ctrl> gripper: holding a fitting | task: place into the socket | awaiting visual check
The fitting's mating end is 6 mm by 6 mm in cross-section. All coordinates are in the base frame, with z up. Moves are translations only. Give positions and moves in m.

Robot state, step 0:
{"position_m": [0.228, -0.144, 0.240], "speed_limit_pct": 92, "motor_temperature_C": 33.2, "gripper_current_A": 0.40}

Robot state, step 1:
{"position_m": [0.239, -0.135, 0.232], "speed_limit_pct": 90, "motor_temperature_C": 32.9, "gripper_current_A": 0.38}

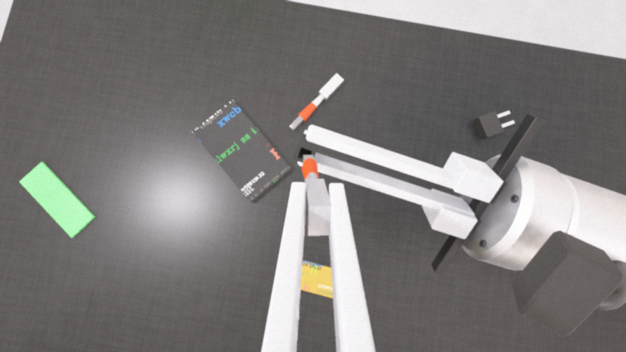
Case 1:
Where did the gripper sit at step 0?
[0.228, -0.144, 0.240]
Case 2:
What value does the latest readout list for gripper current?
0.38 A
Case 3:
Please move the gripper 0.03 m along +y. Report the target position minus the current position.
[0.000, 0.030, 0.000]
